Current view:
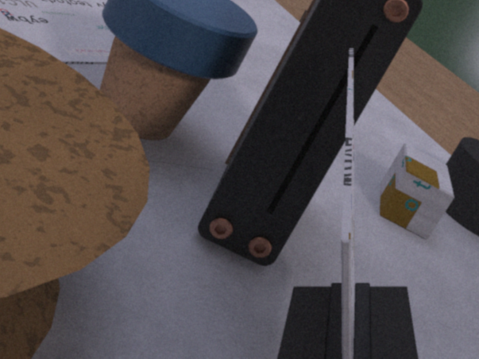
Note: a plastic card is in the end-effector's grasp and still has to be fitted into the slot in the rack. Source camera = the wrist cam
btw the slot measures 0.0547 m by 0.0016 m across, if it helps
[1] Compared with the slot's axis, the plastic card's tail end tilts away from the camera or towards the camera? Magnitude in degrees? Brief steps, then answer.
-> Tip at (351,162)
50 mm back along its center line: (350,283)
If it were straight, that would be at (346,290)
The difference has a component of 7.2 px towards the camera
At about 5.61 px/mm, that's 7.2 / 5.61 = 1.3 mm
Its tail end leans asin(1.3 / 50) = 1° that way, so its tip points away from the camera
Final answer: towards, 1°
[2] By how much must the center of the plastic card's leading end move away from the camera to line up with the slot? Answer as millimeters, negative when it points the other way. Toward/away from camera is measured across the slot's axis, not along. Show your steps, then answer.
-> Tip at (351,162), slot at (320,122)
Gap along the axis ≈ 8.7 mm
Pushed straight in, it lands at (352,147)
Its miss has a component of 21.6 px away from the camera
Scale that way ≈ 3.86 px/mm
Offset = 21.6 / 3.86 = 5.6 mm
Final answer: -5.6
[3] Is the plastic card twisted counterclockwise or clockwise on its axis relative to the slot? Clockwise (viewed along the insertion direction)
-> counterclockwise
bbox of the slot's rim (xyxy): [267, 26, 377, 211]
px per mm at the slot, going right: 4.1
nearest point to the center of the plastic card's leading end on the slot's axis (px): (317,135)
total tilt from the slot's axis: 2°
